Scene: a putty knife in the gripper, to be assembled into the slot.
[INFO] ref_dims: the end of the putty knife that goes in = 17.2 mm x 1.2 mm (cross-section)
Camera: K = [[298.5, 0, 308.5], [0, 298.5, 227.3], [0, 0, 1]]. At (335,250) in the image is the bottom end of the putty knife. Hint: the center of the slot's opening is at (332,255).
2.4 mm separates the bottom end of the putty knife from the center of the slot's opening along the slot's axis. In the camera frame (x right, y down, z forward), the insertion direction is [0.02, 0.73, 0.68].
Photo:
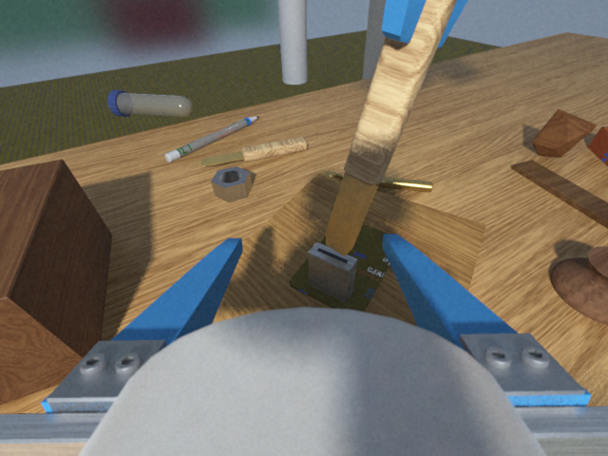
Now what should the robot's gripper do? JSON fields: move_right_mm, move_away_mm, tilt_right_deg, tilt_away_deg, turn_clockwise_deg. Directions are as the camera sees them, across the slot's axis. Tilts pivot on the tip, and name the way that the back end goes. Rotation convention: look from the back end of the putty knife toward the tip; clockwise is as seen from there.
{"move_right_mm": -1.5, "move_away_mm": -1.6, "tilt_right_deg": -13, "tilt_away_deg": -7, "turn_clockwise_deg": -4}
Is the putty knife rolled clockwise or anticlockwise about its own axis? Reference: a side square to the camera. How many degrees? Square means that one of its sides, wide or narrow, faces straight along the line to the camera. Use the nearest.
Clockwise, 18°
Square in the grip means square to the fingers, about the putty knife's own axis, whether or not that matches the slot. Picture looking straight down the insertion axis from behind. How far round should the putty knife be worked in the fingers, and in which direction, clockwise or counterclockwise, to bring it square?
16° clockwise
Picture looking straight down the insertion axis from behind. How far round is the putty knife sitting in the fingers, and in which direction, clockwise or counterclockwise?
16° counterclockwise
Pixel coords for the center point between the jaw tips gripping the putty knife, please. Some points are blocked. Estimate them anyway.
(411,43)
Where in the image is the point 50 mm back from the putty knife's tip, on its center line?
(364,169)
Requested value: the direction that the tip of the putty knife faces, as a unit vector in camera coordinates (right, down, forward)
[-0.22, 0.78, 0.59]
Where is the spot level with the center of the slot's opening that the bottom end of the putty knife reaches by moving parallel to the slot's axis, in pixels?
(335,253)
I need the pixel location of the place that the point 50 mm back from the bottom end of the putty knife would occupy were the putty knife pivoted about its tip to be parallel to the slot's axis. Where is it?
(339,172)
